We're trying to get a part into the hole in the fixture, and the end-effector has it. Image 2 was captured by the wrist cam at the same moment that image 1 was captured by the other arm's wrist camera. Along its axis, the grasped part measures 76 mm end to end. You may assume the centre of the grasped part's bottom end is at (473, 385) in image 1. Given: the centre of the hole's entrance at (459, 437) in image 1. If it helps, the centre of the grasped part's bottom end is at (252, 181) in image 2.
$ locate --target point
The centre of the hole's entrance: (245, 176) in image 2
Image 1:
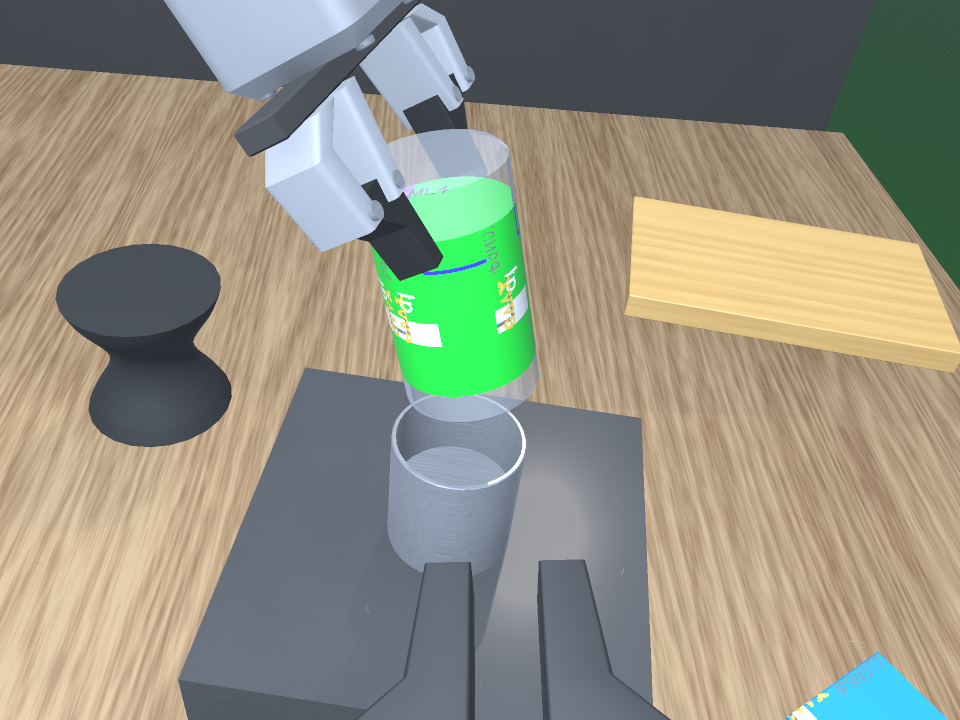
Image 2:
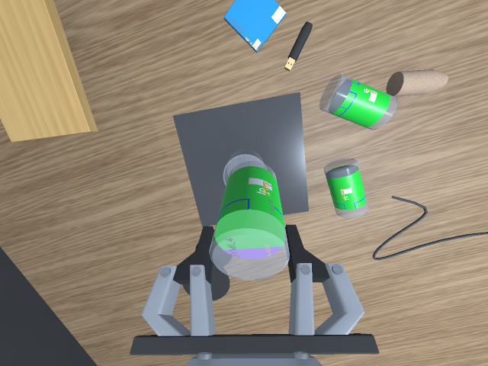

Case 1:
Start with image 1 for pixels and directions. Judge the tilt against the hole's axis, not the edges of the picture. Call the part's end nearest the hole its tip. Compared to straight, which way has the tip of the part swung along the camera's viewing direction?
Toward the camera

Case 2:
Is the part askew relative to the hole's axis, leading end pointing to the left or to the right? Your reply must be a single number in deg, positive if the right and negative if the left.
15

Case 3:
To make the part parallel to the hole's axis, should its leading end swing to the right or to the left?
Left

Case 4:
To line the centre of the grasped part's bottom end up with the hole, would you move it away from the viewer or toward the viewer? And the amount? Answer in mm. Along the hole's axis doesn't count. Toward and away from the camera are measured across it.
7 mm away

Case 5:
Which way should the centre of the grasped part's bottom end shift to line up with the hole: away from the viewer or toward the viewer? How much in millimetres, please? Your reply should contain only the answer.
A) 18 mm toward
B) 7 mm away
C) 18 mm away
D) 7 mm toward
B

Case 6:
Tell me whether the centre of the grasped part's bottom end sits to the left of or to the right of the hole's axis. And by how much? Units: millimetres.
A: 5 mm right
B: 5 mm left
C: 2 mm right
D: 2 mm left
C

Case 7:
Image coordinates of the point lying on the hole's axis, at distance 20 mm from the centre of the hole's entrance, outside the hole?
(464, 394)

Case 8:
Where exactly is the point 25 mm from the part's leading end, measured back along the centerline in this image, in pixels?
(460, 317)

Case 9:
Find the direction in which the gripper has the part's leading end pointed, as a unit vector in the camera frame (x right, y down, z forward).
[0.15, 0.82, 0.55]

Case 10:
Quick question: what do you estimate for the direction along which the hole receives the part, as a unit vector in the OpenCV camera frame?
[-0.10, 0.75, 0.65]

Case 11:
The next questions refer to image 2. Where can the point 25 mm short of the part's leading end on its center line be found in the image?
(251, 199)

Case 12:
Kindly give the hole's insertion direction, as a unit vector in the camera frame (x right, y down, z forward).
[0.01, -0.29, 0.96]

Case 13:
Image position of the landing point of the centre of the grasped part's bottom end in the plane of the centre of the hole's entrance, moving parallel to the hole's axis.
(251, 173)

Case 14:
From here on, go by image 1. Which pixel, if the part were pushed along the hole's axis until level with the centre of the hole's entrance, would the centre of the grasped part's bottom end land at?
(464, 452)

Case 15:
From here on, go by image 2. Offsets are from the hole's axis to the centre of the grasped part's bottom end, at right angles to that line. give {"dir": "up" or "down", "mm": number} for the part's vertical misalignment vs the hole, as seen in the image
{"dir": "up", "mm": 4}

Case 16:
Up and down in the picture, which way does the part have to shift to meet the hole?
Down
